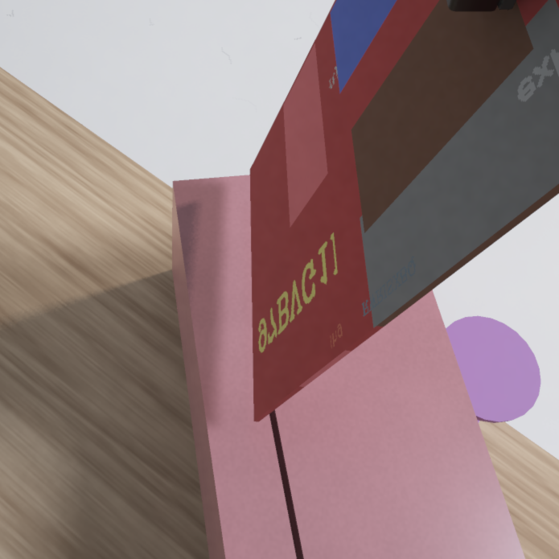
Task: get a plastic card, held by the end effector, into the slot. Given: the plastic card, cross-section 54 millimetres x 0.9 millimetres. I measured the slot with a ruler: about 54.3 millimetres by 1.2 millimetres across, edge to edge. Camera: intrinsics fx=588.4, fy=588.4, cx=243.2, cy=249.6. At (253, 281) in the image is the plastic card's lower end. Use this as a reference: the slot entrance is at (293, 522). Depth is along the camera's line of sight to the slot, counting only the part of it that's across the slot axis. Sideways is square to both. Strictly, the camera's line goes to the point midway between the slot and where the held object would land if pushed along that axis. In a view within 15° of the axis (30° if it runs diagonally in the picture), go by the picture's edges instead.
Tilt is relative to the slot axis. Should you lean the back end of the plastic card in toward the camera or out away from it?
toward
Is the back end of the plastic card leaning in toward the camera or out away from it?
away
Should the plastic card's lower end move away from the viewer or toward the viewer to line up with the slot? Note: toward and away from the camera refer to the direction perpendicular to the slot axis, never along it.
Toward
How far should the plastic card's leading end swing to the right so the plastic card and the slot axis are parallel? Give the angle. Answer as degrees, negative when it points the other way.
8
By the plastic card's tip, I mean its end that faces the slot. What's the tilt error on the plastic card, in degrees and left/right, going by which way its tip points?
8° left
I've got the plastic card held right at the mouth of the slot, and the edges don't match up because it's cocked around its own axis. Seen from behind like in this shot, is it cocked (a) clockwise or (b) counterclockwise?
a
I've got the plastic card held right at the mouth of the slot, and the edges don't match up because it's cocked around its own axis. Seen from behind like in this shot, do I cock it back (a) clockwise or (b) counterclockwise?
b
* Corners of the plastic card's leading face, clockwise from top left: (249, 174), (253, 175), (258, 414), (253, 413)
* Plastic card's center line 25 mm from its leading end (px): (301, 213)
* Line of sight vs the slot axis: 11°
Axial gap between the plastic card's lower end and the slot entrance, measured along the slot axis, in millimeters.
Hard to tell from nearly end-on: probably 4 to 16 mm. A look from the side would help.
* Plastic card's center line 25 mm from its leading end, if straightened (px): (273, 214)
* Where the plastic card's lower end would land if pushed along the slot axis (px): (249, 296)
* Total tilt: 11°
